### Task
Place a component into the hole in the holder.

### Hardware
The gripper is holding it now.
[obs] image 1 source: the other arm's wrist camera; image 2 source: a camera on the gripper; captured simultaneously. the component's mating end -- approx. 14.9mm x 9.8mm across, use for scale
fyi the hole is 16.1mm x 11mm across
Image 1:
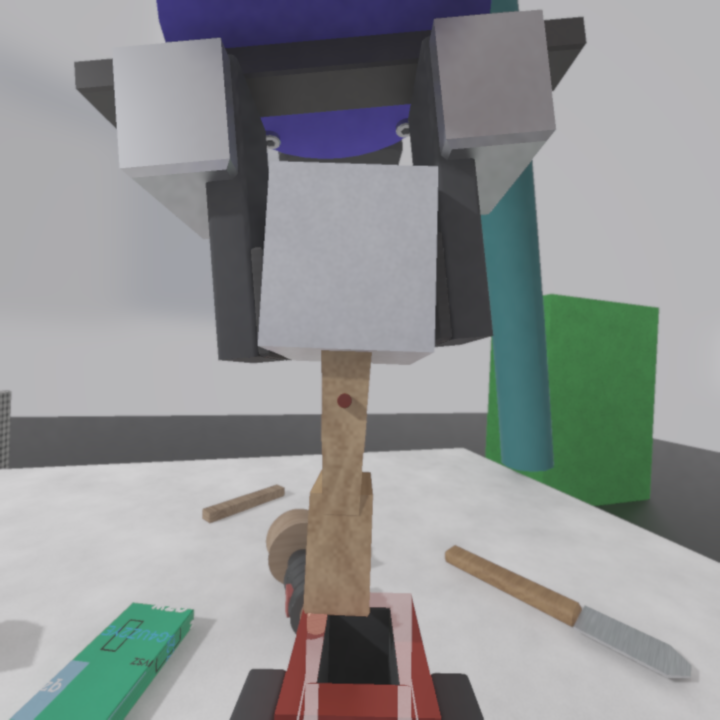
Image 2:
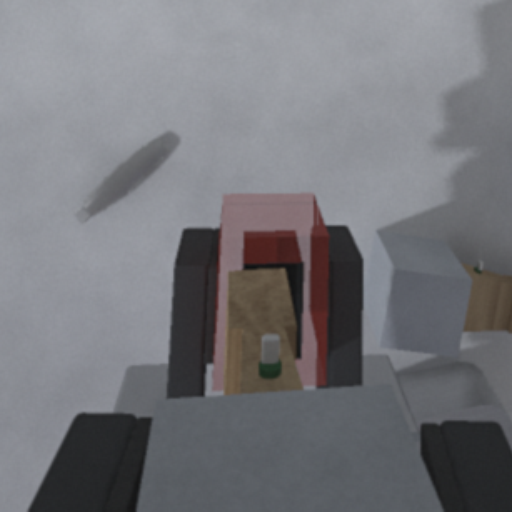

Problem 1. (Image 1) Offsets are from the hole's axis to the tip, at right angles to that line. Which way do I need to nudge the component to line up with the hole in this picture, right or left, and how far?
Right, 3 mm
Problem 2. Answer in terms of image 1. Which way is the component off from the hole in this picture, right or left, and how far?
Left, 3 mm
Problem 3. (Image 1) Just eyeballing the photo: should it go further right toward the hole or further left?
It should go further right.
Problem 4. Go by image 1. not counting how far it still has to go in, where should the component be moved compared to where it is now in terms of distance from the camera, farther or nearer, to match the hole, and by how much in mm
nearer, 3 mm
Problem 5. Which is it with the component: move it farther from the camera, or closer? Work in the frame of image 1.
Move it closer to the camera, 3 mm.
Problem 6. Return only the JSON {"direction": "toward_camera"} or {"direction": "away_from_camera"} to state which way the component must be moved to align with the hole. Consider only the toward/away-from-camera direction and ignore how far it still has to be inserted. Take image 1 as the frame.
{"direction": "toward_camera"}
